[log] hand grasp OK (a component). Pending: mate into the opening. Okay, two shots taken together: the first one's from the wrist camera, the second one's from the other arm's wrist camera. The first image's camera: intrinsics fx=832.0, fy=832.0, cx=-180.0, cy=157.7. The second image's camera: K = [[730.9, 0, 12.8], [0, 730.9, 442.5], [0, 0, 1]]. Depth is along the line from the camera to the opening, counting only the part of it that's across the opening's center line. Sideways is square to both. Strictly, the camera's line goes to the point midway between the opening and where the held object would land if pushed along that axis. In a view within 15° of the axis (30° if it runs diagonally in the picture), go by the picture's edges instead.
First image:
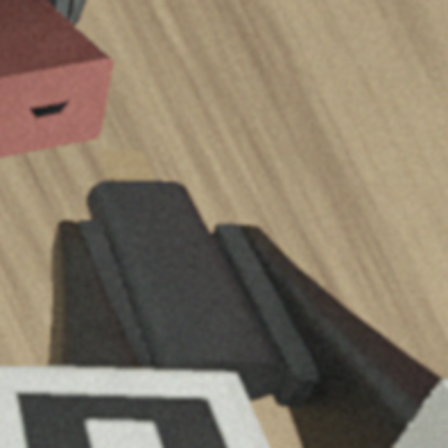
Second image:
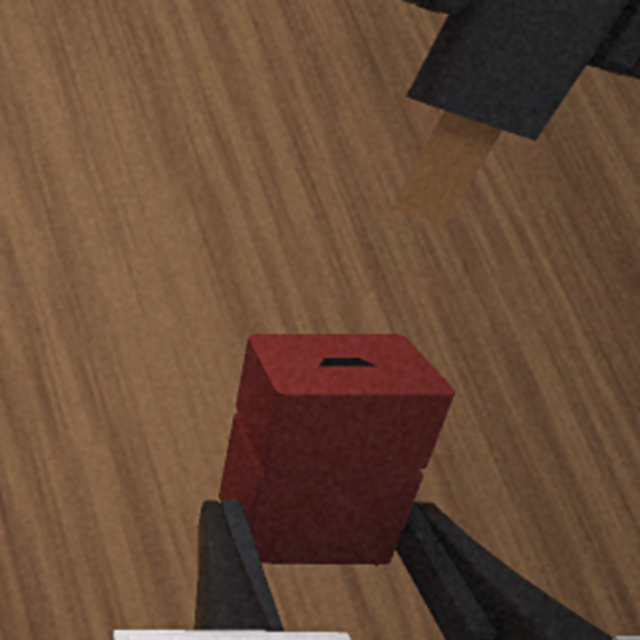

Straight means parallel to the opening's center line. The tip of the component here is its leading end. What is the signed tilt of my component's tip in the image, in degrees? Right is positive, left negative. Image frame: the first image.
13°

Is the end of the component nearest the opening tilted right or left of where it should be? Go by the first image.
right

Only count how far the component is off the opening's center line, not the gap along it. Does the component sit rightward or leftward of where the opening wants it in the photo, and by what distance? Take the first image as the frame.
Rightward, 2.6 mm

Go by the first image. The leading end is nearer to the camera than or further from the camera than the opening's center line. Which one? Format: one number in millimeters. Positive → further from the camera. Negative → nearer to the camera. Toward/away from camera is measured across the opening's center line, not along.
-3.6

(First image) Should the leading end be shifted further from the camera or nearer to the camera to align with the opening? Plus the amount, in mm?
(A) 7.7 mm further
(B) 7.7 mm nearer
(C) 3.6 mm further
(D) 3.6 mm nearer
C

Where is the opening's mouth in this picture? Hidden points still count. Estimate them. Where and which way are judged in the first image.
x=48, y=110

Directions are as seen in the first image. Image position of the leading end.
x=118, y=154

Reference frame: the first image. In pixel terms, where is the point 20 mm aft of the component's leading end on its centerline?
x=169, y=276

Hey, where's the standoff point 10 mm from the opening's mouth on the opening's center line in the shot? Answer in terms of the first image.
x=85, y=151

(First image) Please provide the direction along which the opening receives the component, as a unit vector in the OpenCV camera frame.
[-0.25, -0.57, 0.79]

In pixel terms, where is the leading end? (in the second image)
x=413, y=214

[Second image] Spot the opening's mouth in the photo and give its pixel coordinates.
x=345, y=362

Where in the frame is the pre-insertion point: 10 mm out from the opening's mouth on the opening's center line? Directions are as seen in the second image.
x=370, y=271

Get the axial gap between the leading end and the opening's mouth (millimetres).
16.9 mm

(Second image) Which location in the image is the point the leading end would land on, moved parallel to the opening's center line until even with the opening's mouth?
x=363, y=383

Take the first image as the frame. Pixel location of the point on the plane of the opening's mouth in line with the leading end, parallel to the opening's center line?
x=50, y=82

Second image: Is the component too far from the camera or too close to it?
Too close to the camera, by 3.9 mm.

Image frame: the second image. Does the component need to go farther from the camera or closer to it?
Farther from the camera, by 3.9 mm.
